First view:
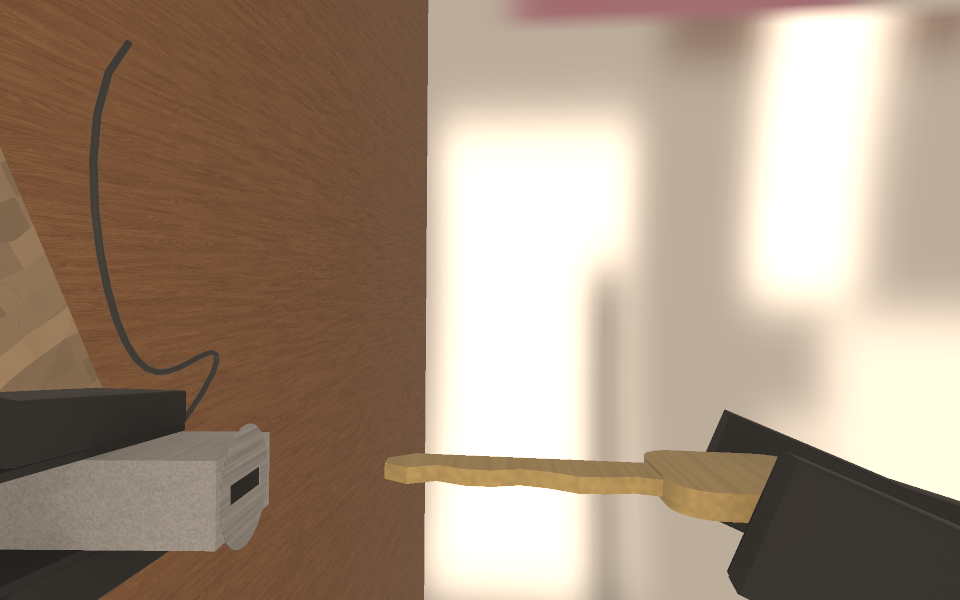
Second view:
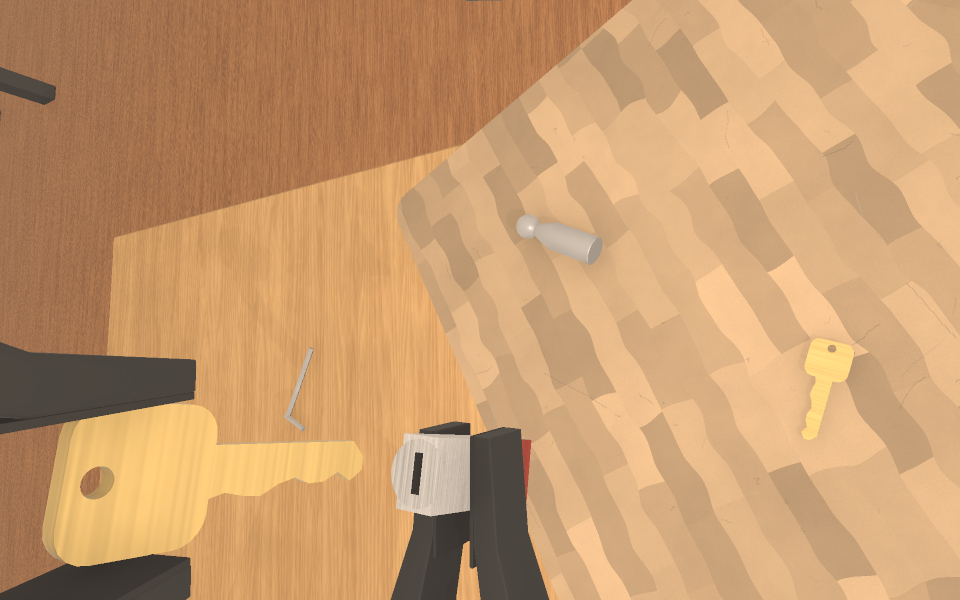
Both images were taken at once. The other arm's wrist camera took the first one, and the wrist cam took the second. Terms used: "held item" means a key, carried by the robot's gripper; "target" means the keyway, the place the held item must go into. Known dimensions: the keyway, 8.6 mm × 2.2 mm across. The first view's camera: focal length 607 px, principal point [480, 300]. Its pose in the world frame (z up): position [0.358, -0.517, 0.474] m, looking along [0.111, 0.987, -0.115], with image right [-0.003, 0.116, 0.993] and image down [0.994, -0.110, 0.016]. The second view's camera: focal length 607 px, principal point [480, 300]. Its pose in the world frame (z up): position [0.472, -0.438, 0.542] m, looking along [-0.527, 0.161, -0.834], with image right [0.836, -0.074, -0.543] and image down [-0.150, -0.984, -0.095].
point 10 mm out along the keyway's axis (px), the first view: [329, 485]
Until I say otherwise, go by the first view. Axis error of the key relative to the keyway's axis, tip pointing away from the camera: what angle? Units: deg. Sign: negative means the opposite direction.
1
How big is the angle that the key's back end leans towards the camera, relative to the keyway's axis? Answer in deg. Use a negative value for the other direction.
1
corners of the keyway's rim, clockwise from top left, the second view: [415, 452], [423, 453], [418, 495], [410, 493]
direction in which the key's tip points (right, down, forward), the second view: [0.53, 0.17, 0.83]
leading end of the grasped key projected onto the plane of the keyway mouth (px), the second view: [412, 460]
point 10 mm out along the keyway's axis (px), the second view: [385, 475]
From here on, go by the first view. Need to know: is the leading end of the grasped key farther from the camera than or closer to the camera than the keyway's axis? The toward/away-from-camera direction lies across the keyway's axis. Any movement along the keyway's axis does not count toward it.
farther
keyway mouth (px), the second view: [417, 473]
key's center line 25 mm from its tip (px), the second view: [248, 469]
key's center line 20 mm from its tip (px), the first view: [550, 474]
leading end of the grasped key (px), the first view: [386, 467]
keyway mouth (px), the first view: [245, 484]
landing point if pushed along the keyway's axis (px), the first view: [253, 466]
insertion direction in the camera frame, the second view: [0.55, 0.20, 0.81]
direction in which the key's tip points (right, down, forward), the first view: [-1.00, -0.03, 0.04]
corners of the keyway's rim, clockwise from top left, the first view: [230, 485], [259, 466], [258, 484], [230, 505]
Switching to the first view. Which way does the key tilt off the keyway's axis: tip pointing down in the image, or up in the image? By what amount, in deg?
2 degrees up
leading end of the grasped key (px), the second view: [358, 462]
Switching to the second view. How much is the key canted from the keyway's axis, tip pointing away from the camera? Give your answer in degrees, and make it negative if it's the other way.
1
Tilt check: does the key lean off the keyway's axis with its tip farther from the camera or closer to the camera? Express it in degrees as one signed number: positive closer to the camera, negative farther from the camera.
-1
